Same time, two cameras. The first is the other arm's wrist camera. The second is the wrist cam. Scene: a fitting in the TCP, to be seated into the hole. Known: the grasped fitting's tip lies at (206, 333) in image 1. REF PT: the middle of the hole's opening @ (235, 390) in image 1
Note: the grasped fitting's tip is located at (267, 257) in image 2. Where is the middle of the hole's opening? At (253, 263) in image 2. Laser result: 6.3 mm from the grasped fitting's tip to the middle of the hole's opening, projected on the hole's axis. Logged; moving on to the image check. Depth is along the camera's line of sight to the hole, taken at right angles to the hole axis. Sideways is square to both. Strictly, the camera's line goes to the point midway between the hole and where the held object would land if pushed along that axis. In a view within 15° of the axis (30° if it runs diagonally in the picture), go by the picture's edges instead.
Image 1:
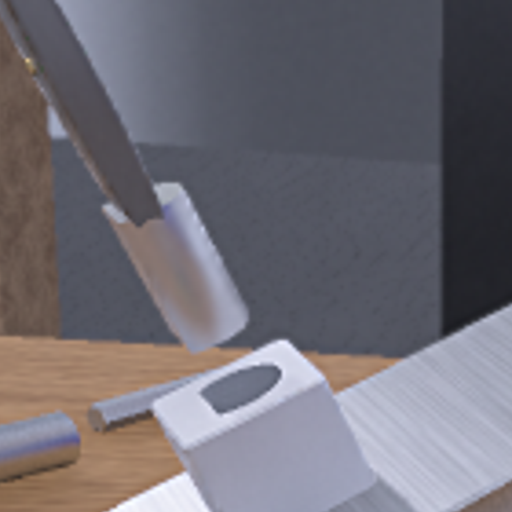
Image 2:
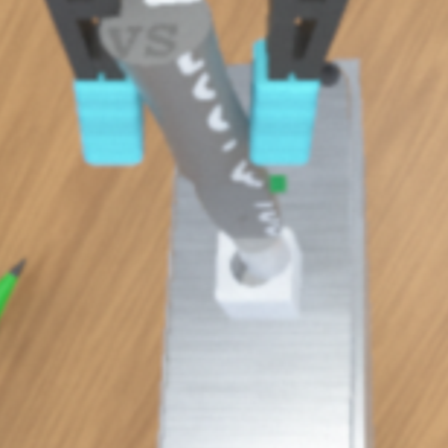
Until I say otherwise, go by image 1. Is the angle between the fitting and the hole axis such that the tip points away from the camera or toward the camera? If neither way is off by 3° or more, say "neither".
neither
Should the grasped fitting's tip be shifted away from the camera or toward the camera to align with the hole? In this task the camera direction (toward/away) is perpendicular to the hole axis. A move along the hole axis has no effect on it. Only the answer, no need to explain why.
Toward
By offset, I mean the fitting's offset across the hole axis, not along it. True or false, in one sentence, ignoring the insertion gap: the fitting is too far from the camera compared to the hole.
True, it is too far from the camera.
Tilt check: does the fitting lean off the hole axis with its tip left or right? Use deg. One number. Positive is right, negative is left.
0
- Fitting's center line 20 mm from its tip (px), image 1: (125, 184)
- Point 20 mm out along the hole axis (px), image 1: (155, 244)
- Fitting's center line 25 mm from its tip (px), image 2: (248, 216)
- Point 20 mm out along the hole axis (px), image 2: (237, 233)
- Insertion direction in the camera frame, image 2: [0.23, 0.37, 0.90]
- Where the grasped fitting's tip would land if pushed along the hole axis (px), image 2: (272, 266)
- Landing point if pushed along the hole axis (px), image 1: (230, 377)
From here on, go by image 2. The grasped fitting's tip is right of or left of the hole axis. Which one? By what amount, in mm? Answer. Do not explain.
Right, 3 mm
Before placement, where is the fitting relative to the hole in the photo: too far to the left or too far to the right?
It's too far to the right.
